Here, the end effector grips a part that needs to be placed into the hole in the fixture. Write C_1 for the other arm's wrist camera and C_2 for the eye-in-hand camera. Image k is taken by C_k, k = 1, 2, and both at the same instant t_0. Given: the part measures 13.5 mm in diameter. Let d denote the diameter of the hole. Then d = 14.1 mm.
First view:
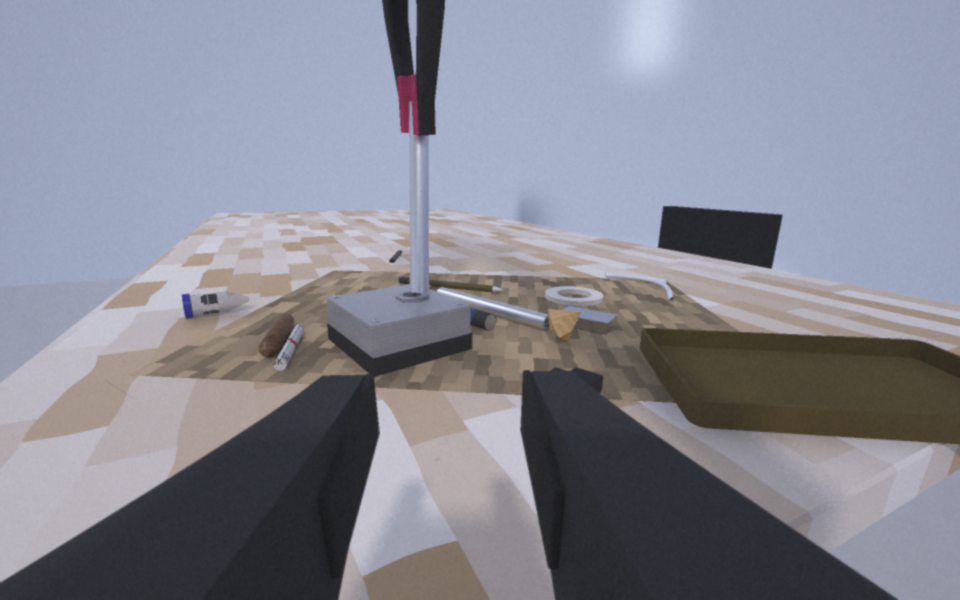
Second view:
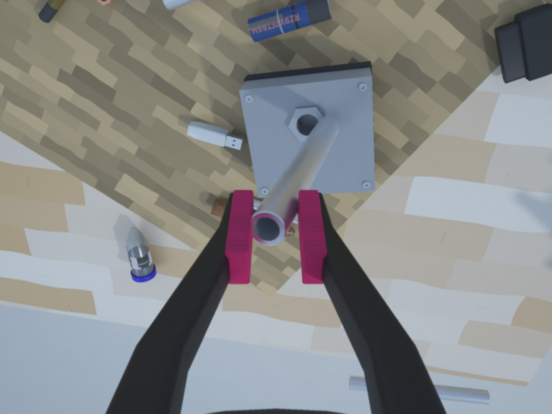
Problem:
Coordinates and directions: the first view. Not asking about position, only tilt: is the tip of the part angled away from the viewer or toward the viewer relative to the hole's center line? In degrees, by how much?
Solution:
9° toward
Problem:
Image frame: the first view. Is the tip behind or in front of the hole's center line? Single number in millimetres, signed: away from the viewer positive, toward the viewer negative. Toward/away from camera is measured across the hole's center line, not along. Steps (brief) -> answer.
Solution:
The first view: tip at (419, 291), hole at (412, 294)
The second view: tip at (327, 127), hole at (307, 125)
Let g be the gap along the axis, d the offset away from the first view's camera, and s the offset to the right in the first view
s ≈ 5.4 mm
In the first view it looks 1.8 mm out along the axis: 0.96 g + 0.26 d = 1.8
In the second view it looks 12.2 mm across the axis (right is positive): -0.98 d + 0.22 s = 12.2
Solving: g = 4.9 mm, d = -11.2 mm
Answer: -11.2
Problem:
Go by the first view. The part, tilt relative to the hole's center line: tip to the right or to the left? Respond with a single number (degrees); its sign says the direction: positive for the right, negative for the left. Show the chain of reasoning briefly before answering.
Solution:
Tip at (419, 291)
50 mm back along its center line: (419, 221)
If it were straight, that would be at (417, 222)
The difference has a component of 1.8 px to the right
At about 1.44 px/mm, that's 1.8 / 1.44 = 1.2 mm
Its tail end leans asin(1.2 / 50) = 1° that way, so its tip points to the left
Answer: -1
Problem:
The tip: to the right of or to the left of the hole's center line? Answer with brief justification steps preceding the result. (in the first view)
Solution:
Tip at (419, 291), hole at (412, 294)
Gap along the axis ≈ 5.0 mm
Pushed straight in, it lands at (419, 298)
Its miss has a component of 7.4 px to the right
Scale that way ≈ 1.37 px/mm
Offset = 7.4 / 1.37 = 5.4 mm
Answer: right
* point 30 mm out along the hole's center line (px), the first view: (410, 254)
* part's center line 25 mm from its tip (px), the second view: (320, 139)
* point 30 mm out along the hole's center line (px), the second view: (303, 144)
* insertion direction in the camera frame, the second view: [0.13, -0.51, 0.85]
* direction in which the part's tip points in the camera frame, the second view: [0.26, -0.43, 0.87]
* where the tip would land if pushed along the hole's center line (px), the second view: (328, 124)
